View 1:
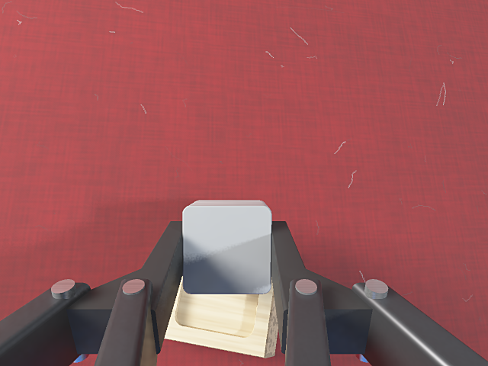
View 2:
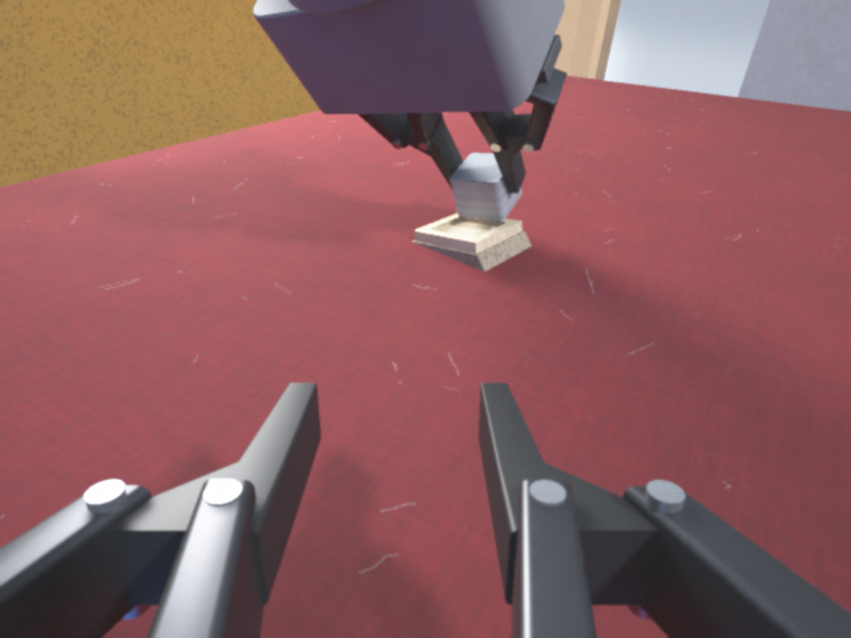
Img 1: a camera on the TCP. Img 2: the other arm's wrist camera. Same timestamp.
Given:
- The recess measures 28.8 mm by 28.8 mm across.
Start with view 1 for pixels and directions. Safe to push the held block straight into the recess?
Not yet. Tilt the held block's rear end 19° up in the image, pivoting on its leading end. Turn it 10° clockwise, as seen from its rear end. Move the held block 3.5 mm left and 18.6 mm down in the image. Then guide it straight in.
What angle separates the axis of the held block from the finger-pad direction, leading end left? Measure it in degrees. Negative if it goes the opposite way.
1
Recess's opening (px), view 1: (220, 289)
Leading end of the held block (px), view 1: (229, 236)
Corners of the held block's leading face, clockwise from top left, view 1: (193, 200), (266, 200), (265, 272), (193, 272)
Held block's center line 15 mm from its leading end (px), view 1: (227, 245)
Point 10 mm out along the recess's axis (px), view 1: (218, 290)
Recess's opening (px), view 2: (468, 225)
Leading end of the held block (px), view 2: (490, 204)
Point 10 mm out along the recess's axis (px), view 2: (467, 206)
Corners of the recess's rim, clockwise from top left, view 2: (427, 229), (462, 215), (508, 222), (473, 238)
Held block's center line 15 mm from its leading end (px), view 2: (485, 178)
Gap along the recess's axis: 6.3 mm
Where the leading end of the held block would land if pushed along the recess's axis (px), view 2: (490, 216)
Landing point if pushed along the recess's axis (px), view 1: (230, 238)
